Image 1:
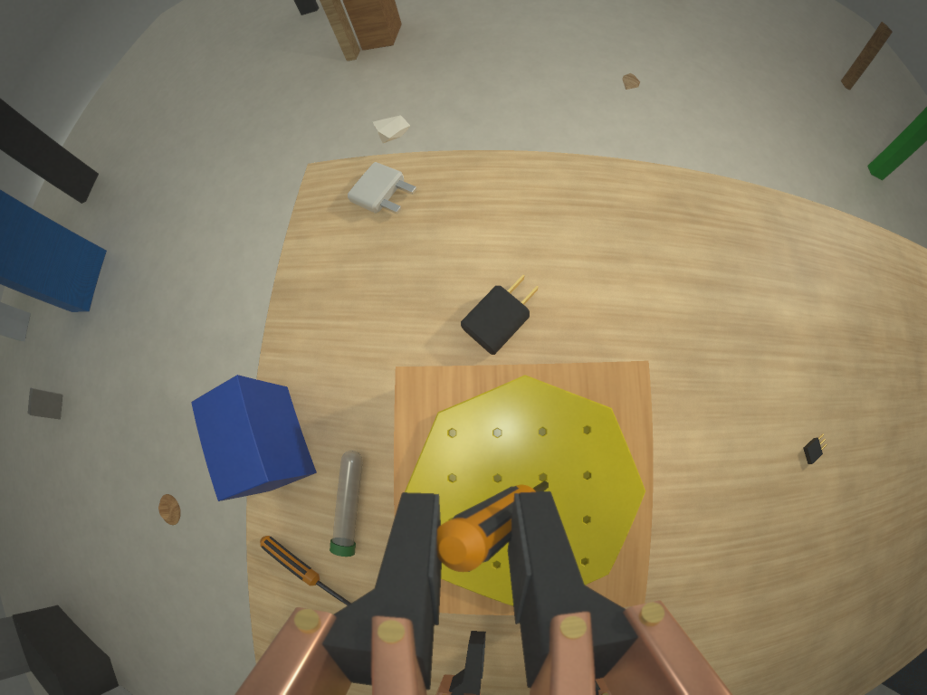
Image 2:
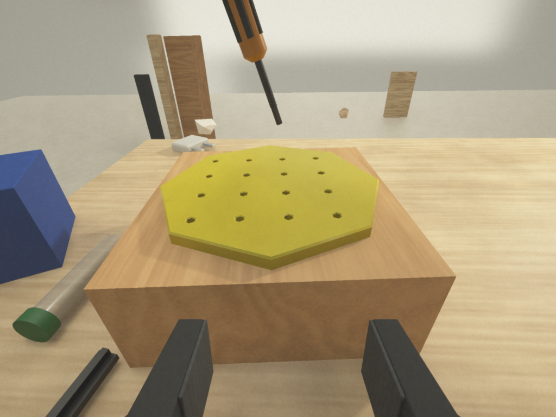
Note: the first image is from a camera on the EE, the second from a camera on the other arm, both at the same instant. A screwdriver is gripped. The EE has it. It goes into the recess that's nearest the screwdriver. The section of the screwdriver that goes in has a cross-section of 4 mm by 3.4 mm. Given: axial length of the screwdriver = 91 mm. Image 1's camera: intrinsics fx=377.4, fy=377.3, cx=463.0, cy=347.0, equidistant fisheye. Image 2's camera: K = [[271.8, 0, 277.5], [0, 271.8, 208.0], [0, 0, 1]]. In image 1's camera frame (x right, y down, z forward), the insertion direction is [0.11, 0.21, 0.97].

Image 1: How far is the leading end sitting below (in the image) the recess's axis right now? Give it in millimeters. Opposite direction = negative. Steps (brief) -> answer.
Leading end at (545, 484), recess at (542, 477)
Gap along the axis ≈ 30.8 mm
Pushed straight in, it lands at (538, 476)
Its miss has a component of 1.8 px up in the image
Scale that way ≈ 1.9 px/mm
Offset = 1.8 / 1.9 = 0.9 mm
Final answer: -0.9
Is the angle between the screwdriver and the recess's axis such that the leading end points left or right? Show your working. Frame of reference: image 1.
Leading end at (545, 484)
50 mm back along its center line: (510, 510)
If it were straight, that would be at (561, 508)
The difference has a component of 50.5 px left
At about 3.25 px/mm, that's 50.5 / 3.25 = 15.5 mm
Its tail end leans asin(15.5 / 50) = 18° that way, so its leading end points right
Final answer: Right
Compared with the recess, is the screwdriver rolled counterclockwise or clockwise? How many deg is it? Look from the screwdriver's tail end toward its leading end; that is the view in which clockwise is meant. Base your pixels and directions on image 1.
Unclear from this view: somewhere between 8° clockwise and 24° counterclockwise. I'd look again from closer, or from another side.
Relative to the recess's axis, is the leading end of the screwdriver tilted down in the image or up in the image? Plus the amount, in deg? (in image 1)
Up, 1°
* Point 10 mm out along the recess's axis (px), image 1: (544, 480)
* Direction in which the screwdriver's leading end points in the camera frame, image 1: [0.41, 0.18, 0.89]
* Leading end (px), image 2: (279, 123)
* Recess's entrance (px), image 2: (283, 173)
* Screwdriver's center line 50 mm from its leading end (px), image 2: (245, 23)
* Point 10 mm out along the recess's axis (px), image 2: (283, 158)
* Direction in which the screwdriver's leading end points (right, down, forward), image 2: [0.33, 0.78, 0.53]
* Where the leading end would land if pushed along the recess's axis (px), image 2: (280, 173)
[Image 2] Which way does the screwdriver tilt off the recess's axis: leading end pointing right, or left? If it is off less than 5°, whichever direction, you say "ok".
Right
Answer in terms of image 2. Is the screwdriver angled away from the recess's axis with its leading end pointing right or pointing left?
Right
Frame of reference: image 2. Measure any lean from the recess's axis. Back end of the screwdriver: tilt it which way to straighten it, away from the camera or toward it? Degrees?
Away from the camera, 2°
